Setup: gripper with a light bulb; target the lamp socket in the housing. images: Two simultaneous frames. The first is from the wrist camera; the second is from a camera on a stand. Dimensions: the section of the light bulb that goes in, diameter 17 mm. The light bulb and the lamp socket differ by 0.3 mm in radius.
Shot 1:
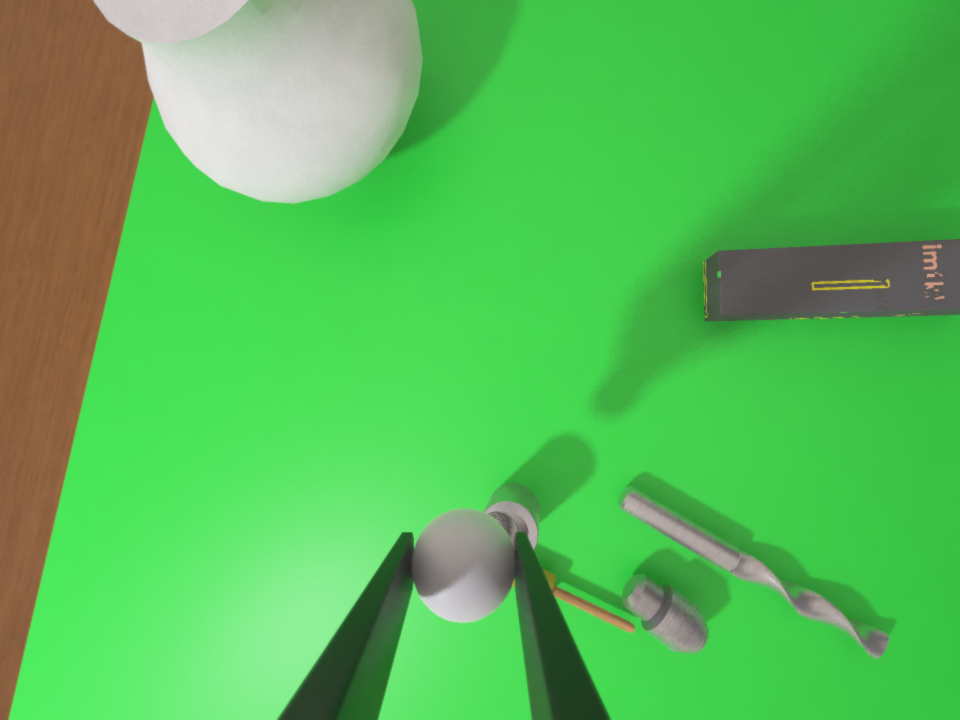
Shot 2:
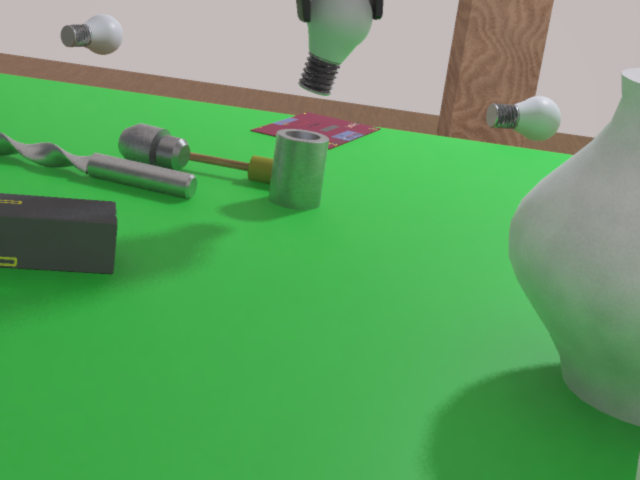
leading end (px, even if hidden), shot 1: (499, 533)
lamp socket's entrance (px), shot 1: (507, 532)
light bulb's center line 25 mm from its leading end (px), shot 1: (476, 552)
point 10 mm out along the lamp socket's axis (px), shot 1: (505, 540)
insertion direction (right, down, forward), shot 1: [0.15, 0.04, 0.99]
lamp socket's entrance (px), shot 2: (302, 135)
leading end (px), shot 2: (314, 89)
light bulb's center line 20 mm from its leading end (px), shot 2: (327, 50)
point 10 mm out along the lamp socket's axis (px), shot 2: (305, 115)
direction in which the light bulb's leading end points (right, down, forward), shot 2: [-0.33, 0.89, 0.33]
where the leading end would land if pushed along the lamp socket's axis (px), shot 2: (307, 139)
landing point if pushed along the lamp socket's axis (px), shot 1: (505, 513)
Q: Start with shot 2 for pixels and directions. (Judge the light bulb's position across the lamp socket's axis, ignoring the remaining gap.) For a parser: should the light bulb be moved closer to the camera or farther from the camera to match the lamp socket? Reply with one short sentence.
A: It should be moved farther from the camera.
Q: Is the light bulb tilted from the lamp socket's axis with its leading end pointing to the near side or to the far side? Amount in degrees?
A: 2 deg to the far side
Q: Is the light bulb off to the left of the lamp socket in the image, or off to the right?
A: It's off to the right.
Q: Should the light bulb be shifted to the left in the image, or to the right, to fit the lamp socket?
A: It should be shifted to the left.
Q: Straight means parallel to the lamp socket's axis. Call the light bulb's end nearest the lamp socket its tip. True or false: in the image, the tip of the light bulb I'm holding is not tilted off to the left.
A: False
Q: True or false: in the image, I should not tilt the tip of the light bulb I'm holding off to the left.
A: True
